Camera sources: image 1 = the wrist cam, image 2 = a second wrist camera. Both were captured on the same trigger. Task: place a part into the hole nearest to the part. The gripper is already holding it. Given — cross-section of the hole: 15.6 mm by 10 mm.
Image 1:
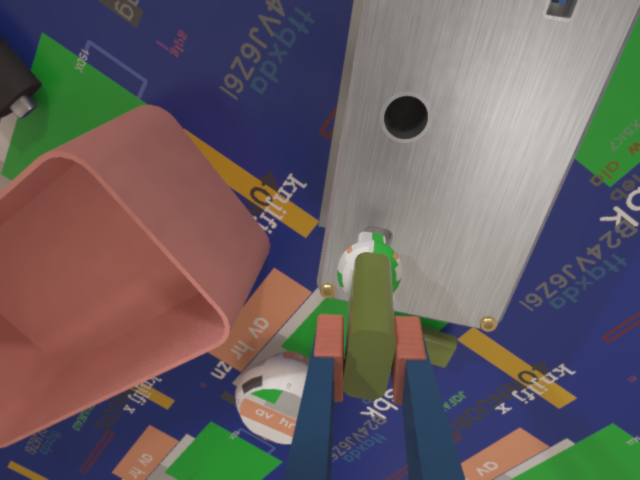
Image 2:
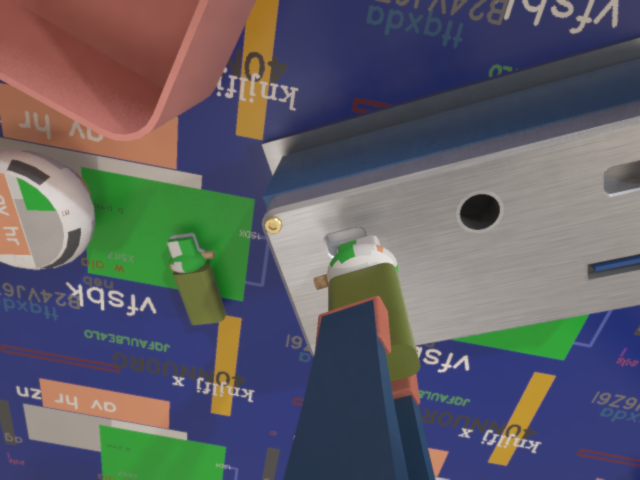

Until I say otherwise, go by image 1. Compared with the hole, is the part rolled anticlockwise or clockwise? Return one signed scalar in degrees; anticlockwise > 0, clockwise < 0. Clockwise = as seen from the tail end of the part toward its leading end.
3

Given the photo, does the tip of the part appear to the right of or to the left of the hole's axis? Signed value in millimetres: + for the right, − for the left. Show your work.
Leading end at [369, 250], hole at [375, 246]
Gap along the axis ≈ 13.5 mm
Pushed straight in, it lands at [371, 232]
Its miss has a component of 5.2 px to the left
Scale that way ≈ 2.61 px/mm
Offset = 5.2 / 2.61 = 2.0 mm
So: -2.0

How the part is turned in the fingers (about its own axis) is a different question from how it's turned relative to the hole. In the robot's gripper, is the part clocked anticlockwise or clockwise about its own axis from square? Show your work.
Across its leading end, its midline runs from [356, 248] to [382, 251]
Square in the fingers, that would run from [356, 250] to [382, 250]
So it's rolled about 7° clockwise
So: clockwise

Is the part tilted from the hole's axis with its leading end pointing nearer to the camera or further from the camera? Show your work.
If it were straight, the part would be seen about 31° from end-on
It's seen about 29° from end-on
Its tail end leans 31 - 29 = 2° nearer to the camera, so its leading end points further from the camera
So: further

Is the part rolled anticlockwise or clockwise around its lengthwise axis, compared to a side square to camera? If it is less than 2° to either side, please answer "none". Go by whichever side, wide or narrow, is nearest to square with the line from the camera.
clockwise

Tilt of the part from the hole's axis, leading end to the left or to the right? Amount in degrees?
left, 3°

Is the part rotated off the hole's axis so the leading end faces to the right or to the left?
left

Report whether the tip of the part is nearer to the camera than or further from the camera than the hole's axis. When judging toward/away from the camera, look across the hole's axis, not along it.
nearer

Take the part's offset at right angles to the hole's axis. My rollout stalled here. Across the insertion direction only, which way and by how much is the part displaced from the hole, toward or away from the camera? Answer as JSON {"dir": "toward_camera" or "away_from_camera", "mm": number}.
{"dir": "toward_camera", "mm": 6.1}
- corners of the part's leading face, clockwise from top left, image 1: [359, 230], [385, 234], [379, 269], [354, 265]
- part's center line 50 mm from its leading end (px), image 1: [368, 343]
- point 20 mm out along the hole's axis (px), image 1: [372, 275]
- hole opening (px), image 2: [346, 242]
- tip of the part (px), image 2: [359, 250]
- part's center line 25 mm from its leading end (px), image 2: [364, 290]
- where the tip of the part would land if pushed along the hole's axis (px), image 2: [359, 233]
